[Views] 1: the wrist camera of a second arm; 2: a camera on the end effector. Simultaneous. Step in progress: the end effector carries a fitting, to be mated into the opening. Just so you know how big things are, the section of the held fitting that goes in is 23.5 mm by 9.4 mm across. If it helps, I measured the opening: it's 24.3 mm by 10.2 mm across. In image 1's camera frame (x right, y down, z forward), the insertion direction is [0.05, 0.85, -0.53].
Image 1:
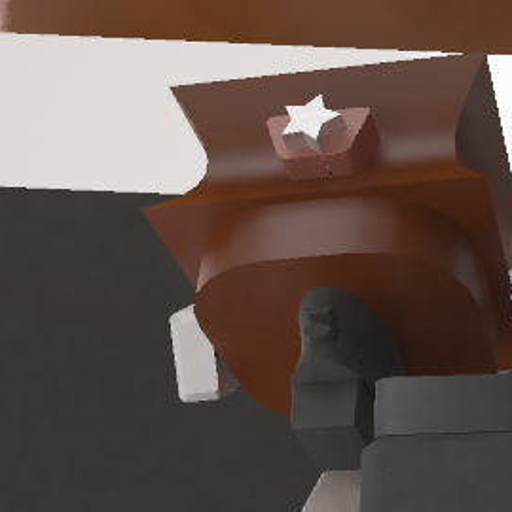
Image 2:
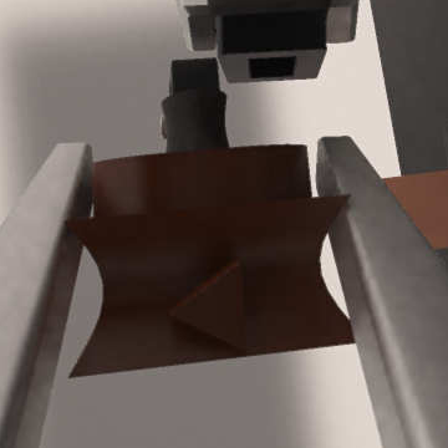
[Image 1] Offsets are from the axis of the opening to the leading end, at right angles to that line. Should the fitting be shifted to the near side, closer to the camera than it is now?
Yes

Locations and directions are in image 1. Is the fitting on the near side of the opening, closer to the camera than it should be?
No

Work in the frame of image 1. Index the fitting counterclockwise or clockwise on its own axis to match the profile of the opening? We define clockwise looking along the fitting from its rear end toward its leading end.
Counterclockwise

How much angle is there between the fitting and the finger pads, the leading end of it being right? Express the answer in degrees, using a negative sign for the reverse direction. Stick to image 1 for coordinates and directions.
-3

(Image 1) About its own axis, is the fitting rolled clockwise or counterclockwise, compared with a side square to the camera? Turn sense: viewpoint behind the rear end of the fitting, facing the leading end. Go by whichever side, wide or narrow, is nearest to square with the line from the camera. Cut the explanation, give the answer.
Clockwise

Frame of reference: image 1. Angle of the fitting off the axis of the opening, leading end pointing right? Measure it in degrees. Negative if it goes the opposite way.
-2

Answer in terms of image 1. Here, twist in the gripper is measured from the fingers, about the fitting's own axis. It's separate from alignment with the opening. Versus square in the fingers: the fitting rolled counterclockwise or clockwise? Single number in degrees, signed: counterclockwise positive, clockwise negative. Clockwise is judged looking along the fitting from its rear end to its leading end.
-4

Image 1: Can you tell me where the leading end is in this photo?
x=344, y=462

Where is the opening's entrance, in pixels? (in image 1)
x=464, y=439

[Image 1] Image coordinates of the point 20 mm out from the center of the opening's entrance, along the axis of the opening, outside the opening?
x=460, y=320

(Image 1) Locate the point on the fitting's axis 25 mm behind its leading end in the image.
x=356, y=318

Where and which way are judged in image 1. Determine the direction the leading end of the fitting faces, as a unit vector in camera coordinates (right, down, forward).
[0.00, 0.85, -0.53]

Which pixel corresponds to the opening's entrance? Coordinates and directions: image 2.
x=272, y=68

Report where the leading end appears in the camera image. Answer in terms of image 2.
x=191, y=69

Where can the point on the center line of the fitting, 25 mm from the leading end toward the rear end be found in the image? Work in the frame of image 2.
x=200, y=187

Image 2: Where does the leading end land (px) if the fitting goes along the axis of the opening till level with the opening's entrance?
x=191, y=66

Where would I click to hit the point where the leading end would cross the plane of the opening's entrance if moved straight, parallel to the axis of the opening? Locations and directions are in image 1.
x=344, y=465
